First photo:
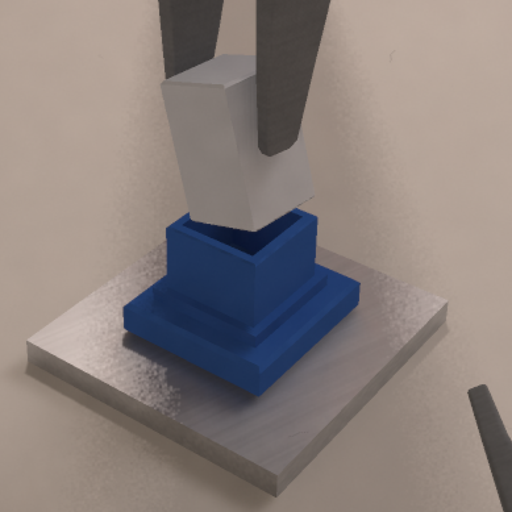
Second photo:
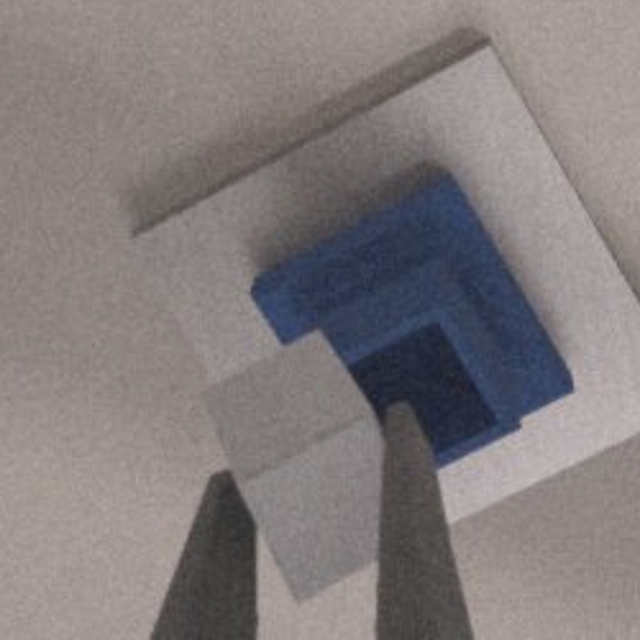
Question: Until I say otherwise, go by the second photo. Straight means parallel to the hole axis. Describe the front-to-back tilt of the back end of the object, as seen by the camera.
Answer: Leaning toward the camera
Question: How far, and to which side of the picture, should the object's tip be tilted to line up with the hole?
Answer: 15.6° to the right
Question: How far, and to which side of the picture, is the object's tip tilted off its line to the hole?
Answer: 15.6° to the left
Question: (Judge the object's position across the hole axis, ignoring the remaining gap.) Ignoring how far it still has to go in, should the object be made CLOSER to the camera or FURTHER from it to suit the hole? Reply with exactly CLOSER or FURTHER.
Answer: FURTHER
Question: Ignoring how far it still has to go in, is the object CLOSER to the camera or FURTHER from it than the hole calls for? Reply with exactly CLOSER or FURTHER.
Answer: CLOSER
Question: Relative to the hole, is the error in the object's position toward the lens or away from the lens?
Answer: Toward the lens
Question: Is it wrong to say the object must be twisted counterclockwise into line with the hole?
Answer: No
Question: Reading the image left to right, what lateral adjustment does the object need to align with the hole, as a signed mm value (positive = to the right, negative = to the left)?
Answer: +16.4 mm
